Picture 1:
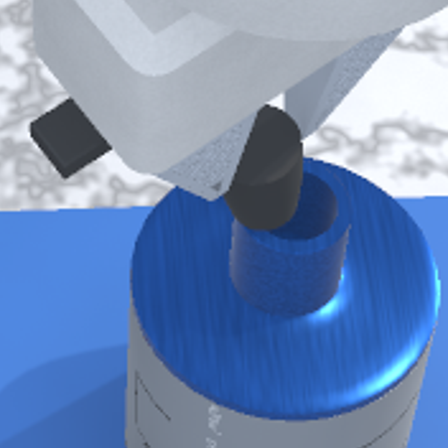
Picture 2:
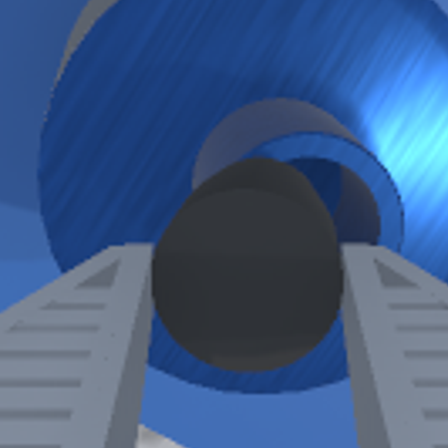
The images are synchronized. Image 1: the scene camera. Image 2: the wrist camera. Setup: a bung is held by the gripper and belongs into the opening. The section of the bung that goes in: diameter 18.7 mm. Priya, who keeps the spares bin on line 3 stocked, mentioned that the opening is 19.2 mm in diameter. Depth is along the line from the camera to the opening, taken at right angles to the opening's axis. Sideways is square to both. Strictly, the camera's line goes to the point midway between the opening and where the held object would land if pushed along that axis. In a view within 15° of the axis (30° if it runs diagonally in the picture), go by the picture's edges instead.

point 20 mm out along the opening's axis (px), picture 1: [301, 149]
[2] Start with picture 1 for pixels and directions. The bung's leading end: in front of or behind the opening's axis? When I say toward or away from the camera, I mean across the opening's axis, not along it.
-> in front
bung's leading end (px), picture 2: [260, 216]
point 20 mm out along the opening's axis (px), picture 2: [337, 281]
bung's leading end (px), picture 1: [263, 200]
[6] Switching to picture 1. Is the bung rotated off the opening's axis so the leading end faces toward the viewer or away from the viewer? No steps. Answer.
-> away
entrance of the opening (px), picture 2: [306, 230]
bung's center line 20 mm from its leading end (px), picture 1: [256, 153]
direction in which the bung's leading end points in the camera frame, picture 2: [0.07, -0.24, 0.97]
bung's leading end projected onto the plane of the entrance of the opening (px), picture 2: [256, 209]
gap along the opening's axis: 4 mm
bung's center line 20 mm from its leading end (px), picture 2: [249, 269]
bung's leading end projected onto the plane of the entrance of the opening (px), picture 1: [262, 209]
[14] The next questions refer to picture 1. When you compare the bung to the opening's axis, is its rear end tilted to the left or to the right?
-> left
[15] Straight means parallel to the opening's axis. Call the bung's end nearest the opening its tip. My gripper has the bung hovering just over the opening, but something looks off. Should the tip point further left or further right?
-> Further left.
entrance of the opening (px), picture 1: [293, 204]
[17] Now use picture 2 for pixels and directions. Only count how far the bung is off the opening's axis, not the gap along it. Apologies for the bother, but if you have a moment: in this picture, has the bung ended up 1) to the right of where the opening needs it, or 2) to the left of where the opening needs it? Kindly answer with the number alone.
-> 2
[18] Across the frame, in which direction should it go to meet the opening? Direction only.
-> right
